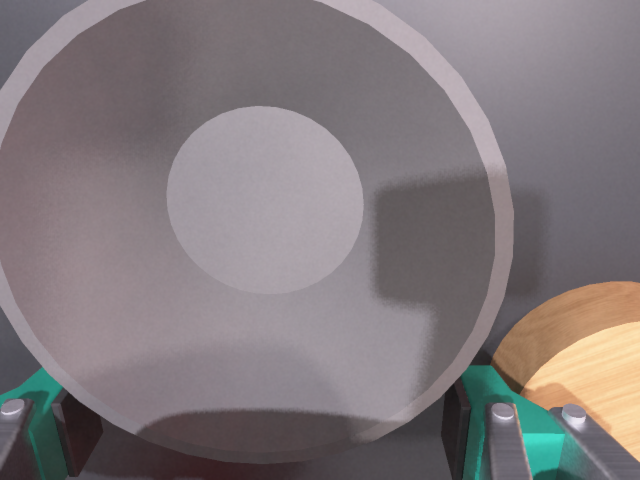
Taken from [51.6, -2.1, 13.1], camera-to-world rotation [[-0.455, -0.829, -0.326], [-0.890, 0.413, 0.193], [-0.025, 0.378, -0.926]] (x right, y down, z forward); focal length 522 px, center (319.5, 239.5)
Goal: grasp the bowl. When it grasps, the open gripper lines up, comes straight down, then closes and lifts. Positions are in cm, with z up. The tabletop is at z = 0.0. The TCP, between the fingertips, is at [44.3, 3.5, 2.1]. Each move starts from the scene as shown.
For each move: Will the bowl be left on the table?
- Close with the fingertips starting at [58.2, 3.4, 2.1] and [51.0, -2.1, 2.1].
Yes.
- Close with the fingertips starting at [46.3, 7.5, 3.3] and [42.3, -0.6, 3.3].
Yes.
